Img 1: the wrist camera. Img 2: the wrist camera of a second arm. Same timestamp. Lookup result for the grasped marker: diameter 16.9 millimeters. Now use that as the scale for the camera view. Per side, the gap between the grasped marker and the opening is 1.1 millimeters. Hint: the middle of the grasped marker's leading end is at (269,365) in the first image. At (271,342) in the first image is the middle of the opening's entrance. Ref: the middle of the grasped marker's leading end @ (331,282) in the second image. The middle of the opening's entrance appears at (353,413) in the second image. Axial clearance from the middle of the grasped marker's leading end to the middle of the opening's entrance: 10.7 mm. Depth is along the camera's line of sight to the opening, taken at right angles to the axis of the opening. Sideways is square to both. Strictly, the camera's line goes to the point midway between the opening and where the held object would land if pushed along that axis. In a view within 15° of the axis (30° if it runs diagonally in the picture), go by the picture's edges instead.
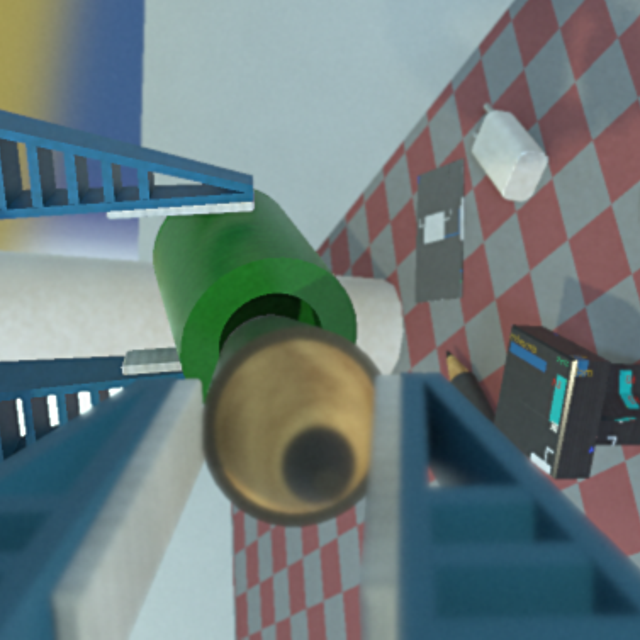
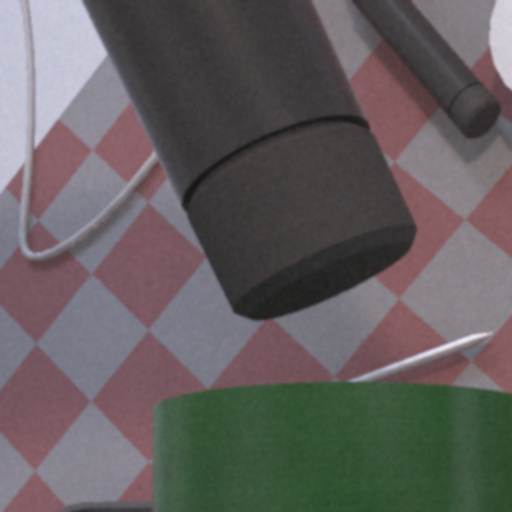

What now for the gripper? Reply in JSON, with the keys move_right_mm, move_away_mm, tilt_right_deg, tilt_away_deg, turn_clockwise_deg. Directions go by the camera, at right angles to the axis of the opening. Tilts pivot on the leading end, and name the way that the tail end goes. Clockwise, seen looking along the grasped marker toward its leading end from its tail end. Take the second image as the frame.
{"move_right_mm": 1.6, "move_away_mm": 2.5, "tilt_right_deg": 25, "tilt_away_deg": 5, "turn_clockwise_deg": 0}
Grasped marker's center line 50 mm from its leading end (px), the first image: (284,396)
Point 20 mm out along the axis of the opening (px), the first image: (299,396)
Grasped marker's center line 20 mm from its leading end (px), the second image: (224,56)
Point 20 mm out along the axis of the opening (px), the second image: (350,185)
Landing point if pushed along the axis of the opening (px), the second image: (333,409)
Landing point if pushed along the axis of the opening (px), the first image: (256,338)

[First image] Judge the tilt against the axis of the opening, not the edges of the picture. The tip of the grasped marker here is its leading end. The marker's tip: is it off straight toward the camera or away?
Away, by 25°.
